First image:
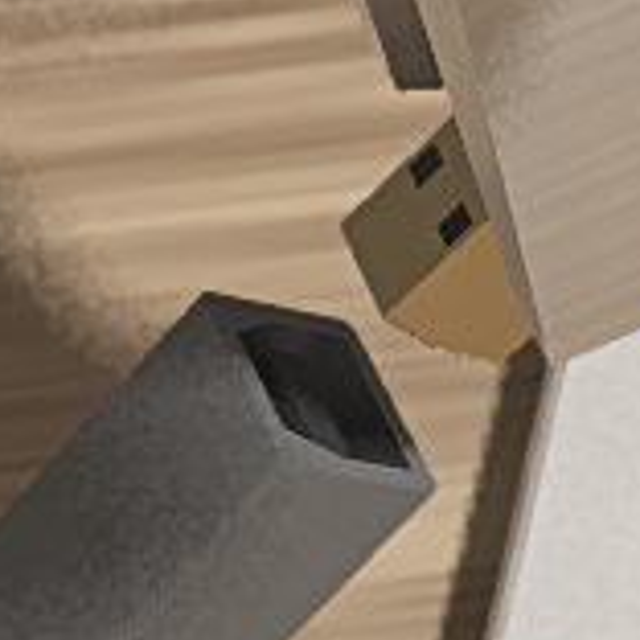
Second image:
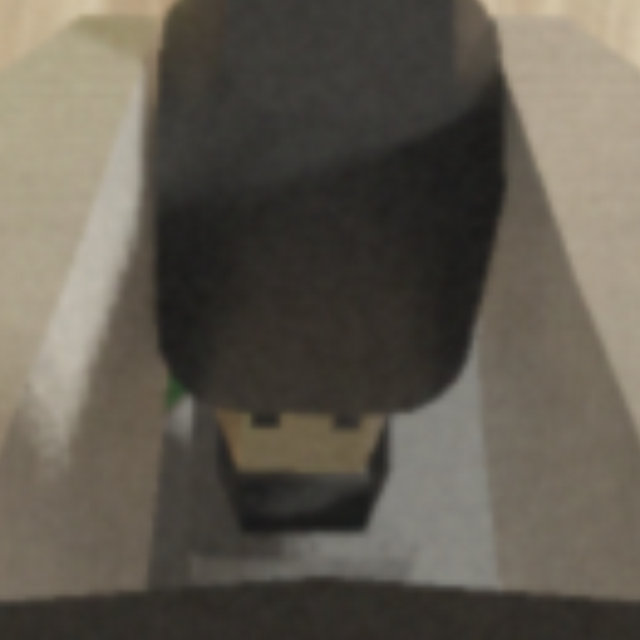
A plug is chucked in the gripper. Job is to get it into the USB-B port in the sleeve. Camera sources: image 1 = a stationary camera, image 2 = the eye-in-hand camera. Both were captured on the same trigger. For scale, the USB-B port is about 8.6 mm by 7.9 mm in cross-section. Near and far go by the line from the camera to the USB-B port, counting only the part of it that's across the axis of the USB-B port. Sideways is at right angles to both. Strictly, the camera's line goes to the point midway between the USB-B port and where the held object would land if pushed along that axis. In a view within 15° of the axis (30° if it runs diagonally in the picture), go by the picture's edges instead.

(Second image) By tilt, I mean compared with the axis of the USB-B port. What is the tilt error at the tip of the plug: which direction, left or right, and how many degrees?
Left, 3°
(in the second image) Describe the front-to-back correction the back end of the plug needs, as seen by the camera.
Leaning toward the camera
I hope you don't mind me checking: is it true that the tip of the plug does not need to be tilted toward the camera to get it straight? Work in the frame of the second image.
Yes
